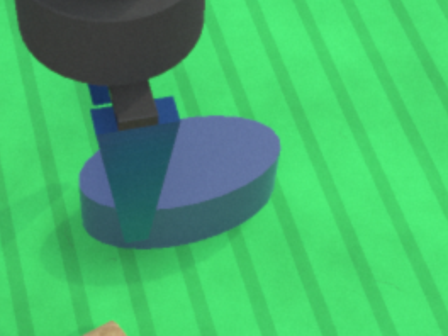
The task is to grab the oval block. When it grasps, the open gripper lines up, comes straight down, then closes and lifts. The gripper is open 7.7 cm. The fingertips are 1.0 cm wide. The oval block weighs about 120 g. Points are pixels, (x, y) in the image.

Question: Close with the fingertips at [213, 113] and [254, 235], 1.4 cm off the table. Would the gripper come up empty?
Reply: No
